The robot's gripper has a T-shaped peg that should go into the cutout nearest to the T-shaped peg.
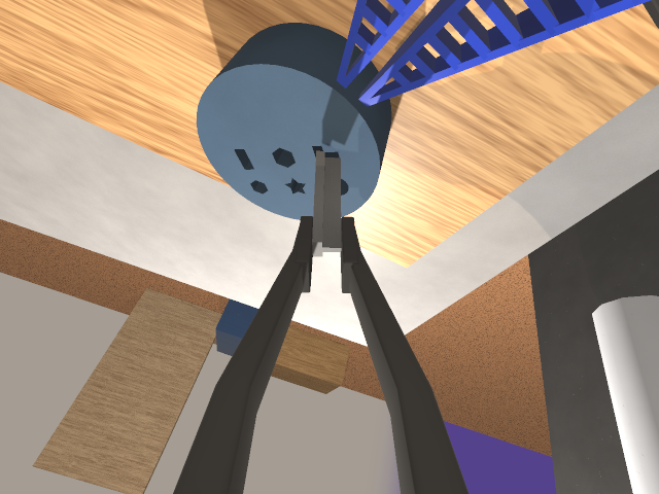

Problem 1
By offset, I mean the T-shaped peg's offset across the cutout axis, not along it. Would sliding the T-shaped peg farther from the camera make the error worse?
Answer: No
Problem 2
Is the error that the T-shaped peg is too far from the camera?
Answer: No
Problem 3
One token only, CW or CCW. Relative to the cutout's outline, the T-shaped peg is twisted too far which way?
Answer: CW
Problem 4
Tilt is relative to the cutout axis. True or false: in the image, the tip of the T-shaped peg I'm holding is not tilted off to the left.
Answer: False
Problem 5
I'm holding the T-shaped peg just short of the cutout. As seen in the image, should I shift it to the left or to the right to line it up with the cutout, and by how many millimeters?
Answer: To the left, 2 mm
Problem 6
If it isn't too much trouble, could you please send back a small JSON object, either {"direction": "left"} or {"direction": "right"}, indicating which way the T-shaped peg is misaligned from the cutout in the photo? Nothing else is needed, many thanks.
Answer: {"direction": "right"}
